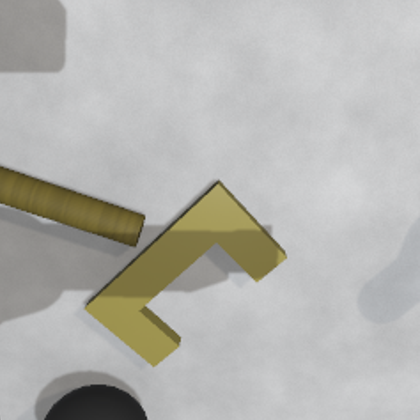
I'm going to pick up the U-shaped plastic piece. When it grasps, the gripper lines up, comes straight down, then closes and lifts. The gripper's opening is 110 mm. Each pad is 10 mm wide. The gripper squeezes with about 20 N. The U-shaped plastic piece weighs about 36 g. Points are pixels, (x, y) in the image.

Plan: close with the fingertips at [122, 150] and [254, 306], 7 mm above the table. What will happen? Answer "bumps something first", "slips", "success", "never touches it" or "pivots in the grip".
success
